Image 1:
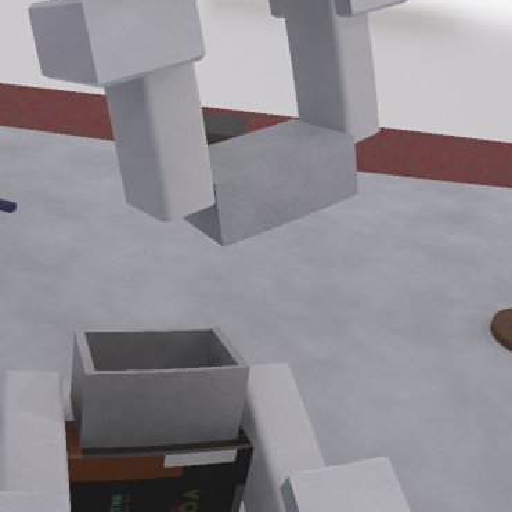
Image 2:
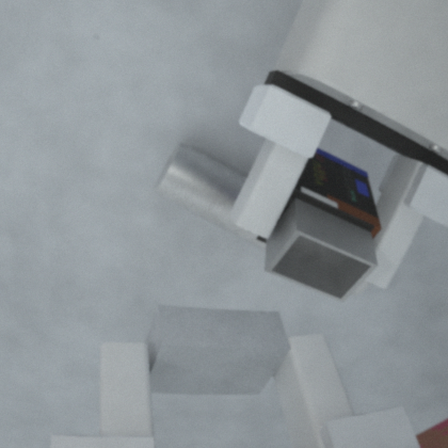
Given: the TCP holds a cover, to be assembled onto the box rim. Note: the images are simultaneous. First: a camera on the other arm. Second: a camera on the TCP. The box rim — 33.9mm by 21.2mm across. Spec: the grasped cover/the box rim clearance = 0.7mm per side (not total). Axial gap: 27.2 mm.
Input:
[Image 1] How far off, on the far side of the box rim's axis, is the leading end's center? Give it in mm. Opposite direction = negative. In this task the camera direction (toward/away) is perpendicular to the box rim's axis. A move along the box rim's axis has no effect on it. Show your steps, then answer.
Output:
Image 1: leading end at (265, 205), box rim at (158, 349)
Image 2: leading end at (208, 334), box rim at (321, 268)
Let g be the gap along the axis, d the offset away from image 1's camera, and s the offset to the right in image 1
s ≈ 20.5 mm
In image 1 it looks 36.7 mm out along the axis: 0.9 g + 0.43 d - 0.04 s = 36.7
In image 2 it looks -36.3 mm across the axis (right is positive): -0.84 d - 0.54 s = -36.3
Solving: g = 27.3 mm, d = 30.0 mm
=> 30.0

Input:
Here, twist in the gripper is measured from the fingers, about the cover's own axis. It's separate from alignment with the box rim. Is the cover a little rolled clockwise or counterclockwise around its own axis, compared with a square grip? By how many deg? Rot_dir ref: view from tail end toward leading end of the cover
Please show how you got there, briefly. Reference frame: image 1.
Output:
Across its leading end, its midline runs from (197, 229) to (326, 182)
Square in the fingers, that would run from (202, 232) to (320, 180)
So it's rolled about 8° clockwise
=> 8 degrees clockwise

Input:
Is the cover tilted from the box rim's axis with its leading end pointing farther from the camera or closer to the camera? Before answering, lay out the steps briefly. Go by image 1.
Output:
Leading end at (265, 205)
10 mm back along its center line: (261, 167)
If it were straight, that would be at (269, 164)
The difference has a component of 1.2 px closer to the camera
At about 0.65 px/mm, that's 1.2 / 0.65 = 1.8 mm
Its tail end leans asin(1.8 / 10) = 10° that way, so its leading end points farther from the camera
=> farther

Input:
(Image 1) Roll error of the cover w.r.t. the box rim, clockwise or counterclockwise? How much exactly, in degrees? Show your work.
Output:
Across its leading end, its midline runs from (197, 229) to (326, 182)
Matched to the box rim, that would run from (192, 225) to (333, 185)
So it's rolled about 9° counterclockwise
=> 9 degrees counterclockwise

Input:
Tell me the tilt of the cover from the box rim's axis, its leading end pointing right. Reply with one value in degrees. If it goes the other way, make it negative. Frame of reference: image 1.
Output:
12

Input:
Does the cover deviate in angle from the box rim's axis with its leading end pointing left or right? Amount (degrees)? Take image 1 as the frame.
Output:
12 degrees right
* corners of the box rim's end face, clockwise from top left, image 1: (74, 329), (218, 327), (250, 367), (85, 374)
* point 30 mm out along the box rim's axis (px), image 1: (172, 214)
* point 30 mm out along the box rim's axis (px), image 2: (325, 336)
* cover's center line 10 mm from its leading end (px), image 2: (213, 359)
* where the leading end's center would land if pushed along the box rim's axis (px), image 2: (218, 275)
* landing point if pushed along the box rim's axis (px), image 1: (253, 308)

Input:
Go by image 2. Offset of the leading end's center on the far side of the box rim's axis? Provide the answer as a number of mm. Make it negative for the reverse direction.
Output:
4.3
